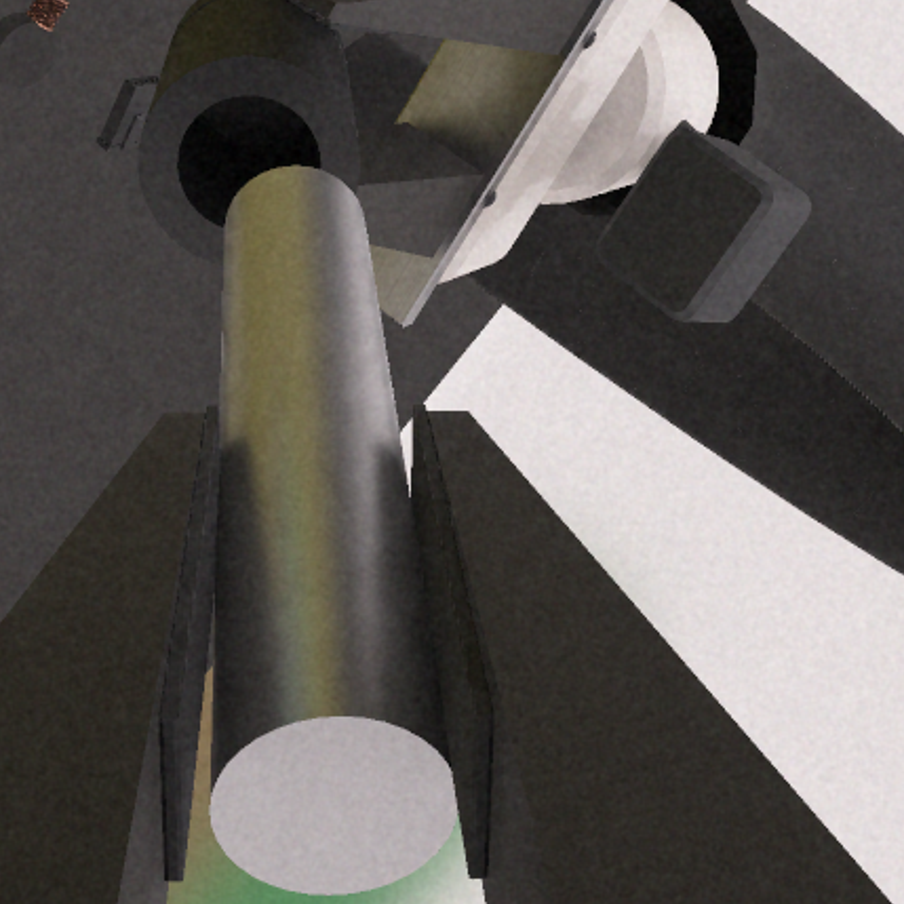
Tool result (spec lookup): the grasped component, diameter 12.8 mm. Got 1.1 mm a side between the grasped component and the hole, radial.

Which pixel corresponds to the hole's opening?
x=249, y=165

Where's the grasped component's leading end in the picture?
x=295, y=230

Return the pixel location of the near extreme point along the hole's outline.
x=251, y=95

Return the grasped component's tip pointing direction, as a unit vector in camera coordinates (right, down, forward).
[-0.04, -0.48, 0.88]

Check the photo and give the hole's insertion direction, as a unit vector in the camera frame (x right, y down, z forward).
[-0.02, -0.38, 0.93]

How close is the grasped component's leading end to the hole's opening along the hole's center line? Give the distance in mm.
22.2 mm

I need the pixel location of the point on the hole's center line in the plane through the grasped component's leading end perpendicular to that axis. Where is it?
x=243, y=239

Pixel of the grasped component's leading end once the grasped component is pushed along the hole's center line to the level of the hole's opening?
x=294, y=158

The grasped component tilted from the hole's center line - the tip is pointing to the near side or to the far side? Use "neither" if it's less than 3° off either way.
Near side

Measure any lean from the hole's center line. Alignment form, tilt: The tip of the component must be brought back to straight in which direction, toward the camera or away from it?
The tip must be brought back 6° away from the camera.

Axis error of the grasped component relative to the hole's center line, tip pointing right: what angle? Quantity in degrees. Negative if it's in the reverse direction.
-2

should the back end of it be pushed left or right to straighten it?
left

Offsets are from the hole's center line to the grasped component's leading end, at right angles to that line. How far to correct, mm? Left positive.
4.7 mm

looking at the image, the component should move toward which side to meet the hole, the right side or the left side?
the left side

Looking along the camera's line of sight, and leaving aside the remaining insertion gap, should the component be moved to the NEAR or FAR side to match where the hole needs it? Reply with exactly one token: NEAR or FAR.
FAR

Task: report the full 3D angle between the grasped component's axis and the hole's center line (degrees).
6°
